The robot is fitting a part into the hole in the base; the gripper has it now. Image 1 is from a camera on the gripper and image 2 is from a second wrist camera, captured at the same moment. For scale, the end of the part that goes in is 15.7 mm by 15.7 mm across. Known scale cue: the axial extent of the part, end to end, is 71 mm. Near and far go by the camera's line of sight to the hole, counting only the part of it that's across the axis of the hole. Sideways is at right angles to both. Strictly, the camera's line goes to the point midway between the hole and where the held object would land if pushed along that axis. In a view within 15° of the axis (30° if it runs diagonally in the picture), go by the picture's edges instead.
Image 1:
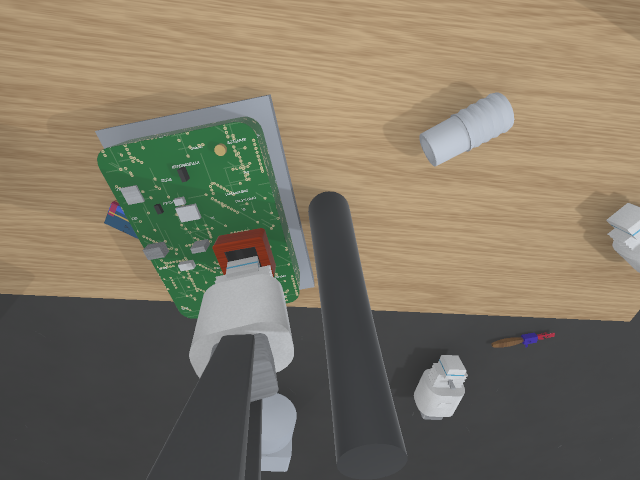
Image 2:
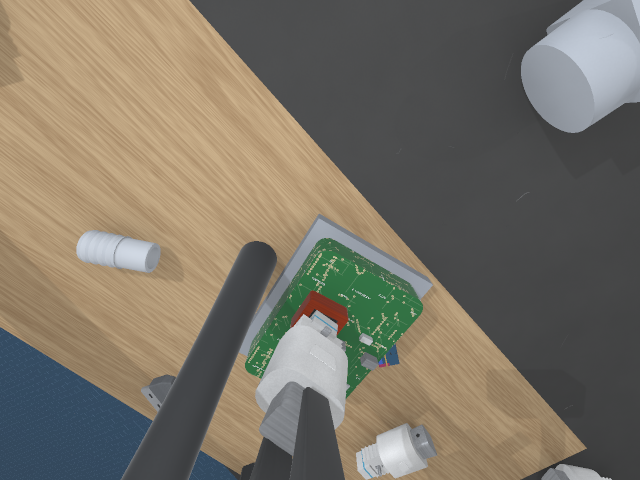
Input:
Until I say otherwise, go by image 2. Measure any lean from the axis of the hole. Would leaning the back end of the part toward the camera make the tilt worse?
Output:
Yes

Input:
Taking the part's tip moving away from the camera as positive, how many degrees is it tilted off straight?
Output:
4.9°

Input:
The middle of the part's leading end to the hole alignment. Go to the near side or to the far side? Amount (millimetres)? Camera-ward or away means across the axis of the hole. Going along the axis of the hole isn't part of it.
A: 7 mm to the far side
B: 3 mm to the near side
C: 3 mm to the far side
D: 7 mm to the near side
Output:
C

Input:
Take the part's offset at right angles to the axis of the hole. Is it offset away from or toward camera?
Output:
Toward

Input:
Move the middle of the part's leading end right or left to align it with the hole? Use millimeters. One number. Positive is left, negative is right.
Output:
1

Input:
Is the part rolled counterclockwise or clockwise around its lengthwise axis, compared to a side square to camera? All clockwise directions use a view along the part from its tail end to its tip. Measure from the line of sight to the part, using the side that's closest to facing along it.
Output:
clockwise

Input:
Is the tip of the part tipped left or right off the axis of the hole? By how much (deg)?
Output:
right, 8.5°

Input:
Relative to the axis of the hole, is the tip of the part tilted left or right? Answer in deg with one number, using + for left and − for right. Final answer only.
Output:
-8.5
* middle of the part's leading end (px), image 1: (246, 270)
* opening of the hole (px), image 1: (244, 262)
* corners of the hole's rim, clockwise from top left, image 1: (225, 252), (254, 247), (262, 271), (234, 276)
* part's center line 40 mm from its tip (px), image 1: (244, 321)
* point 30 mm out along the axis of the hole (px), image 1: (232, 298)
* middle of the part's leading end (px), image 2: (320, 325)
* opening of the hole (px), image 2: (319, 324)
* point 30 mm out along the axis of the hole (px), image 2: (318, 361)
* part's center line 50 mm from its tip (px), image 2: (303, 389)
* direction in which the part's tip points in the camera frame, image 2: [0.15, -0.29, 0.95]
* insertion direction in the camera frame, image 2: [0.00, -0.37, 0.93]
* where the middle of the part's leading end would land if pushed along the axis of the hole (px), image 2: (320, 321)
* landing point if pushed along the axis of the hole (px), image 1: (247, 266)
